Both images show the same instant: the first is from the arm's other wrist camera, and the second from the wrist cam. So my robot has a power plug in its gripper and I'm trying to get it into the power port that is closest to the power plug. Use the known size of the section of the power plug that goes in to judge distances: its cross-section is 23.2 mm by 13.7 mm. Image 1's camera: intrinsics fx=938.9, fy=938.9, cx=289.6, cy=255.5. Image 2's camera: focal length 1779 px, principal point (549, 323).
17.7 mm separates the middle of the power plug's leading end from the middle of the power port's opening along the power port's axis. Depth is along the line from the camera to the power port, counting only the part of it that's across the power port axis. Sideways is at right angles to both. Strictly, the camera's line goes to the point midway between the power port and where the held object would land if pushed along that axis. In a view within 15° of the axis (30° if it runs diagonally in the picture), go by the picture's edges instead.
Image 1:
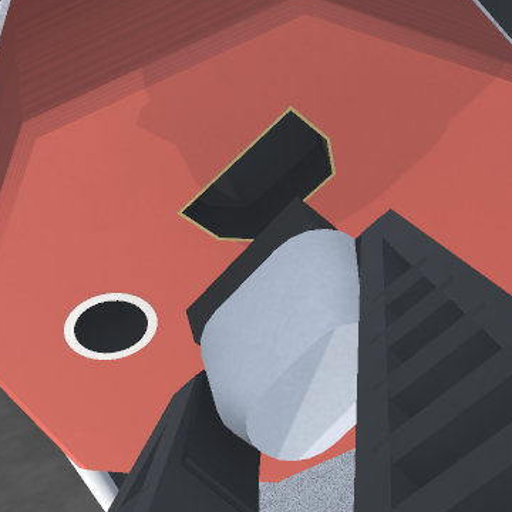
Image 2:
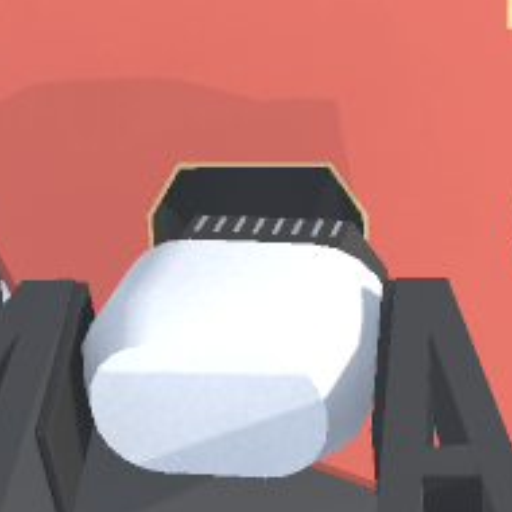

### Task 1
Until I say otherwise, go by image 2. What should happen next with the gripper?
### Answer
Tilt the power plug's tail end 3 deg to the right and 10 deg nearer to the camera, pivoting on its leading end. Shift the power plug 4.0 mm to the left and 2.0 mm further from the camera. Then slide it straight in.
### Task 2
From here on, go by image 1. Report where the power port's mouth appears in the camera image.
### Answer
(265, 185)
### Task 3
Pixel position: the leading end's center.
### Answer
(273, 278)
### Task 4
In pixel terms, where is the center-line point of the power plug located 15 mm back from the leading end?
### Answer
(299, 336)
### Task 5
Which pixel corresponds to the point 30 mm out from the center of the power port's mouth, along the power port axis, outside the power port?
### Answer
(318, 317)
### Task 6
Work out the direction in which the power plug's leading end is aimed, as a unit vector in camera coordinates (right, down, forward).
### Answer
[-0.24, -0.49, 0.84]
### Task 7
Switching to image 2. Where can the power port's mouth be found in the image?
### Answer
(258, 228)
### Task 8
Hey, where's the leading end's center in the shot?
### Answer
(278, 276)
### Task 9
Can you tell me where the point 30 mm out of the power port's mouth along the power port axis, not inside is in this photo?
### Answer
(217, 320)
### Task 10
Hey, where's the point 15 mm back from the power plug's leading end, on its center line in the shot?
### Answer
(242, 346)
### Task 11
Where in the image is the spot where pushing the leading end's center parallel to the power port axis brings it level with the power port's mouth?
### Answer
(297, 225)
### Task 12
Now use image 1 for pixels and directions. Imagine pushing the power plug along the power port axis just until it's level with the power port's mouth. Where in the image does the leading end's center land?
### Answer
(246, 204)
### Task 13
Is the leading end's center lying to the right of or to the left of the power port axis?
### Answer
left
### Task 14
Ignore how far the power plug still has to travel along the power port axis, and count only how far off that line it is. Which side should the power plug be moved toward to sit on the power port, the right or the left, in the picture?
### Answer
right
